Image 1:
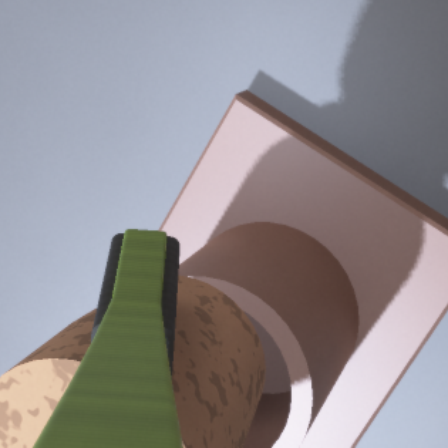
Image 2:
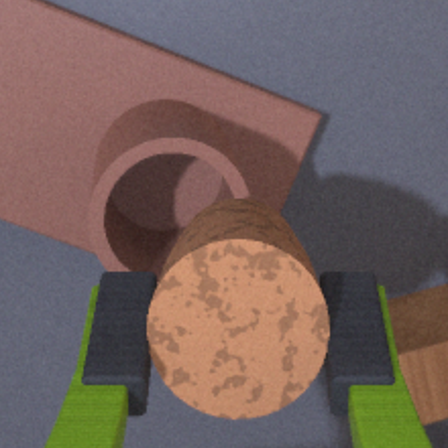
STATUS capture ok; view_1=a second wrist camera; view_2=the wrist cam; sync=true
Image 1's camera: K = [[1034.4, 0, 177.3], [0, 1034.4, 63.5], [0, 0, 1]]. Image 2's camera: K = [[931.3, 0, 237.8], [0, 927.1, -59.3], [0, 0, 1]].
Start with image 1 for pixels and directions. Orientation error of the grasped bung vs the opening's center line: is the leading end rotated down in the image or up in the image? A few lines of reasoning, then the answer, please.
Leading end at (185, 355)
10 mm back along its center line: (153, 392)
If it were straight, that would be at (155, 384)
The difference has a component of 9.1 px down in the image
At about 8.02 px/mm, that's 9.1 / 8.02 = 1.1 mm
Its tail end leans asin(1.1 / 10) = 6° that way, so its leading end points up in the image
So: up
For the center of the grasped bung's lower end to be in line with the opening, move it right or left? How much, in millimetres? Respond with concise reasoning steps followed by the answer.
Leading end at (185, 355), opening at (205, 382)
Gap along the axis ≈ 17.1 mm
Pushed straight in, it lands at (226, 313)
Its miss has a component of 20.6 px right
Scale that way ≈ 6.57 px/mm
Offset = 20.6 / 6.57 = 3.1 mm
So: left, 3.1 mm
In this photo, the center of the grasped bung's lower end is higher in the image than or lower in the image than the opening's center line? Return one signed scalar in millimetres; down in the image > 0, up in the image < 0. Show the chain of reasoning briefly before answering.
Leading end at (185, 355), opening at (205, 382)
Gap along the axis ≈ 17.1 mm
Pushed straight in, it lands at (226, 313)
Its miss has a component of 72.7 px up in the image
Scale that way ≈ 6.65 px/mm
Offset = 72.7 / 6.65 = 10.9 mm
So: -10.9
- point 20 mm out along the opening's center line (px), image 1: (154, 441)
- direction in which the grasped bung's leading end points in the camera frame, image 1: [0.39, -0.20, 0.90]
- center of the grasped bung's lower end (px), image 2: (238, 258)
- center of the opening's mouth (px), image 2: (170, 217)
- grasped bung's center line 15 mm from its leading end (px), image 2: (238, 292)
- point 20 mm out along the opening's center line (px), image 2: (176, 257)
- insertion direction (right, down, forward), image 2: [-0.12, -0.05, 0.99]
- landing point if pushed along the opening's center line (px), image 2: (227, 224)
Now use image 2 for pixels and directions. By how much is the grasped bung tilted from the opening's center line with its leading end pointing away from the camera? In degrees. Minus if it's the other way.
3
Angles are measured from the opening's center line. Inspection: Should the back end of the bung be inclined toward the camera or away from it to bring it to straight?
The back end should be inclined 3° away from the camera.
